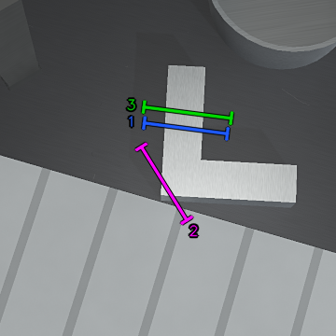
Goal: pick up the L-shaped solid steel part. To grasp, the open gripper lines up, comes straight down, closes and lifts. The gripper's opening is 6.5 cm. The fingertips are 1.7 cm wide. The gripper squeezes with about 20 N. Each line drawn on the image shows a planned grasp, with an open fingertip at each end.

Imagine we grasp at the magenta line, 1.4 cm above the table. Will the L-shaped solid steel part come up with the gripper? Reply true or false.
false
